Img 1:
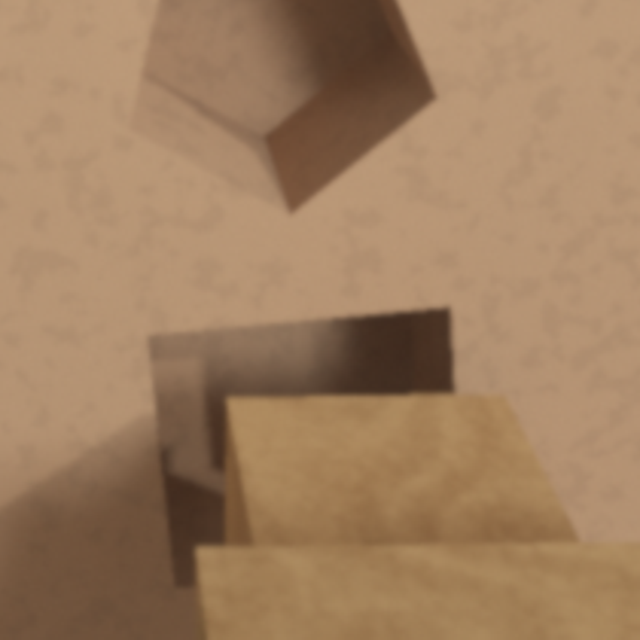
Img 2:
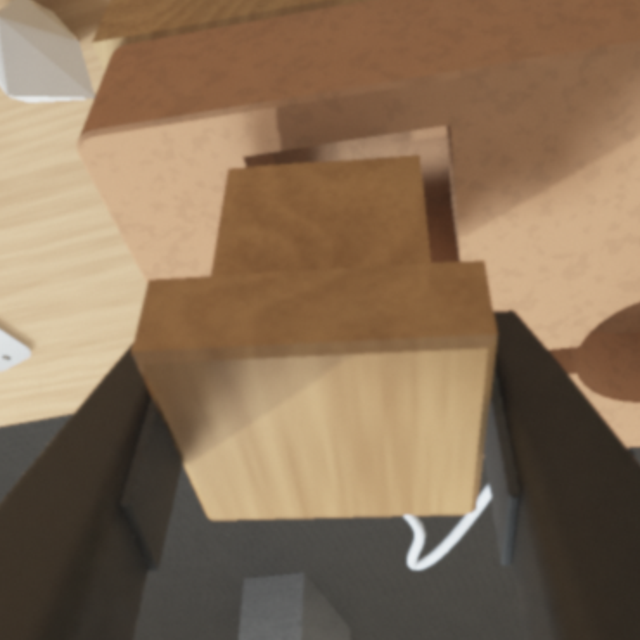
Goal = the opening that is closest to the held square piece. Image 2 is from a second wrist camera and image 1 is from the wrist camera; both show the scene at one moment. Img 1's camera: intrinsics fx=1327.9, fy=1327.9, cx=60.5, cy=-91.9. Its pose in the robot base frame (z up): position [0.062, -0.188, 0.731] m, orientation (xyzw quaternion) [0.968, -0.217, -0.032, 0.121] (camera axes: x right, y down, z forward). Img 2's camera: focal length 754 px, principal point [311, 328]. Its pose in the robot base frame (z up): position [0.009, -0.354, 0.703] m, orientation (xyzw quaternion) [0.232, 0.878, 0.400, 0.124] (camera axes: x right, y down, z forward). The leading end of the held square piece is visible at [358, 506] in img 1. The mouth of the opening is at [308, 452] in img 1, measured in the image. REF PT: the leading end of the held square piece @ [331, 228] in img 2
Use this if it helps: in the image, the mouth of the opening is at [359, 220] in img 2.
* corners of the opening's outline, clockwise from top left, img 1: [146, 335], [451, 306], [463, 563], [174, 589]
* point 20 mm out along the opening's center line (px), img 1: [346, 593]
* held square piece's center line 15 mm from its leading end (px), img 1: [392, 618]
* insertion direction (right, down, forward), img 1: [0.01, -0.25, 0.97]
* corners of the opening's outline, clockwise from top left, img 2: [242, 156], [450, 125], [461, 275], [288, 295]
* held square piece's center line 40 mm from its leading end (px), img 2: [326, 447]
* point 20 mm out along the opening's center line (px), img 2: [361, 311]
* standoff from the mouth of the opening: 4.8 mm
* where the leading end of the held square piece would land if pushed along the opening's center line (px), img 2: [331, 208]
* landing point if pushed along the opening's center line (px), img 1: [348, 475]

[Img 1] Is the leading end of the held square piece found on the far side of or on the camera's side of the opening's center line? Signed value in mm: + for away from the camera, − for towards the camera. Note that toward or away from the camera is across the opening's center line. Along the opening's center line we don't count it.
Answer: 4.0

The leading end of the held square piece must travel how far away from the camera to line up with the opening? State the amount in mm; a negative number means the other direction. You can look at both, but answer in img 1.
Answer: -4.0

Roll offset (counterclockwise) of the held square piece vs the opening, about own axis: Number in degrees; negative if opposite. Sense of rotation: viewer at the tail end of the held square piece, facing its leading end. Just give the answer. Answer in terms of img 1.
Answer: -5

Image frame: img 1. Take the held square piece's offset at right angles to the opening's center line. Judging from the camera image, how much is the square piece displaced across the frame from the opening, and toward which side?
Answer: 3.4 mm toward the right

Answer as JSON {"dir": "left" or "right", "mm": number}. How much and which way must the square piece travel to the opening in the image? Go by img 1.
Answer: {"dir": "left", "mm": 3.4}
